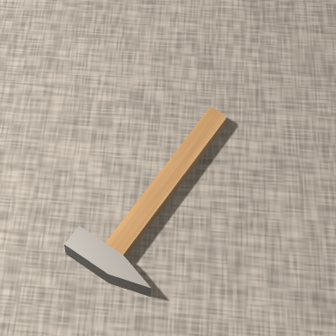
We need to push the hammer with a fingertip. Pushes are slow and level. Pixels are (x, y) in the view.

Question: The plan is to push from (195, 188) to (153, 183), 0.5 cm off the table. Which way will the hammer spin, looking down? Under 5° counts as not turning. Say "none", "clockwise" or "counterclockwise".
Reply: counterclockwise
